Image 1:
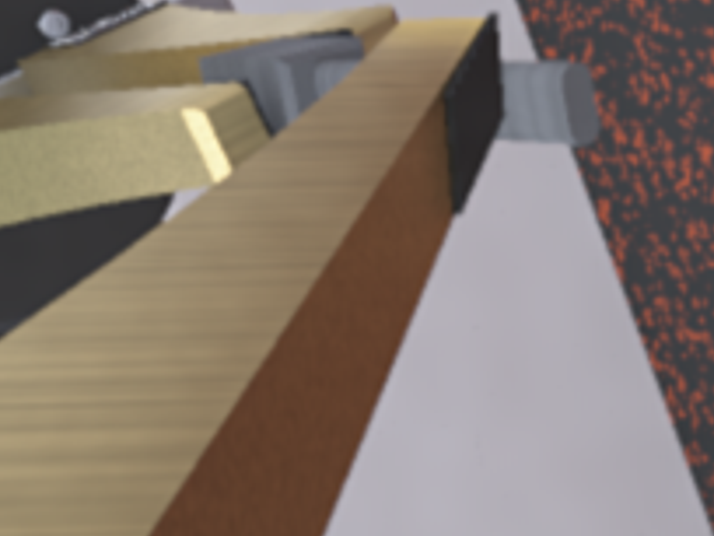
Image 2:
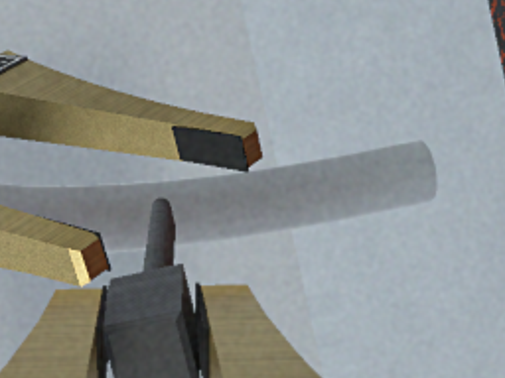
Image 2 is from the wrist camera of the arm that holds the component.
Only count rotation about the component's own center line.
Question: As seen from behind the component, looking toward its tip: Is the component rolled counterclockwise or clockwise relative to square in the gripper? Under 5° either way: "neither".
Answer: counterclockwise
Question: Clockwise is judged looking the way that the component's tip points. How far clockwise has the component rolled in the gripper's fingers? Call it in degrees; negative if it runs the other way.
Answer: -12
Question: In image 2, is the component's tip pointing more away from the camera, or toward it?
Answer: away
